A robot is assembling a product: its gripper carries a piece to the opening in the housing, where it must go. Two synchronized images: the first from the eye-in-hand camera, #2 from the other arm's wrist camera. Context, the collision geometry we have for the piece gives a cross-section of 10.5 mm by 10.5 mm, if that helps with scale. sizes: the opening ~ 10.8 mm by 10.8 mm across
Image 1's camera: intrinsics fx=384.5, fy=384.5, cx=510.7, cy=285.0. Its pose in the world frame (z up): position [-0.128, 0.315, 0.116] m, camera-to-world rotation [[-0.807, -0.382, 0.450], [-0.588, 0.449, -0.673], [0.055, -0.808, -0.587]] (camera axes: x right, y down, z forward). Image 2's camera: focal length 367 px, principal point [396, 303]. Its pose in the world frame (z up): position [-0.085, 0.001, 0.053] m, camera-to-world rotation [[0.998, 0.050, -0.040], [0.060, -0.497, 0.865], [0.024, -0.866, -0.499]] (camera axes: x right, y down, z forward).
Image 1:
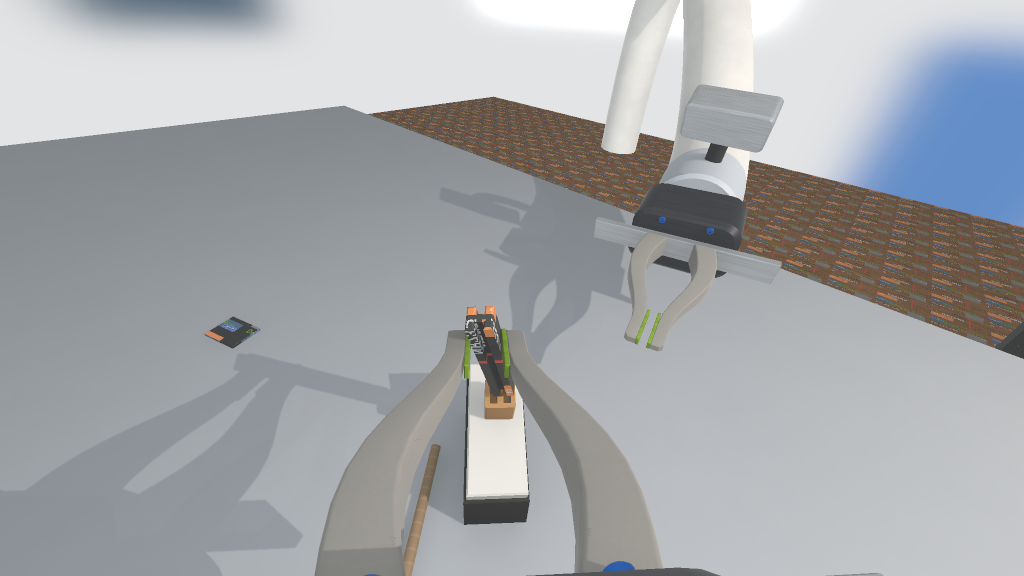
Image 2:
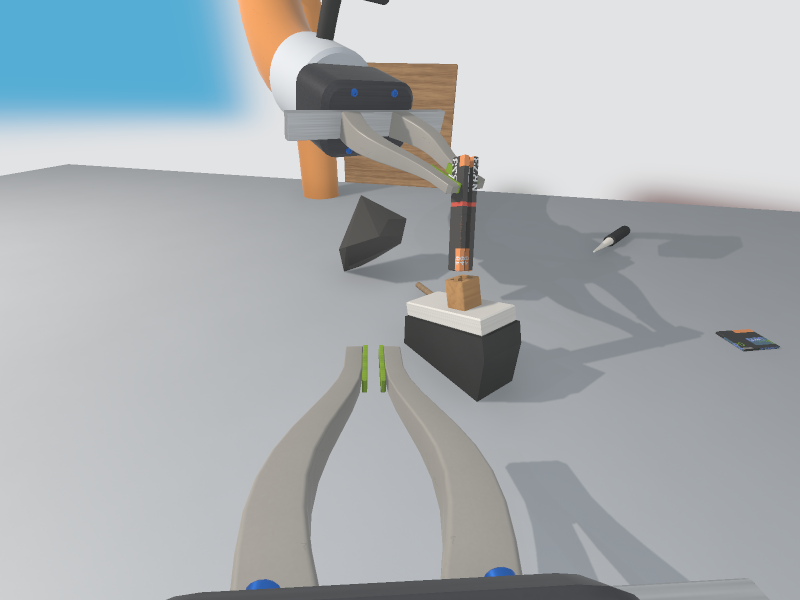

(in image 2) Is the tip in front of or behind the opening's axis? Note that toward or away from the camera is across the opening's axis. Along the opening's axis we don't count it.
in front
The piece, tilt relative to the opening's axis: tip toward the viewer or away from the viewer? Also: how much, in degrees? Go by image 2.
toward, 7°
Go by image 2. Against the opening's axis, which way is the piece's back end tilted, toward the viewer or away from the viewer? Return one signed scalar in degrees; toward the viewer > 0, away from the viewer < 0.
-7
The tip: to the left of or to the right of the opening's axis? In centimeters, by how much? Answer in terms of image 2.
left, 0.05 cm
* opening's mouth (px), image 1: [500, 392]
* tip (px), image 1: [504, 386]
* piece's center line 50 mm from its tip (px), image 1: [486, 338]
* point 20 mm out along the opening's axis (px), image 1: [502, 376]
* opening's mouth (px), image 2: [461, 278]
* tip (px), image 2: [460, 270]
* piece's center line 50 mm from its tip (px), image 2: [464, 185]
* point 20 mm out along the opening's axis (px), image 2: [458, 246]
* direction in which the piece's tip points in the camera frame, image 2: [-0.02, 0.98, 0.18]
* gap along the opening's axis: 0.54 cm
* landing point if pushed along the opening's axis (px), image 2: [461, 279]
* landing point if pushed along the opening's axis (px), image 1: [503, 390]
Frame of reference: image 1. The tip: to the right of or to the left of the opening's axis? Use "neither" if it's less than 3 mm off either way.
neither
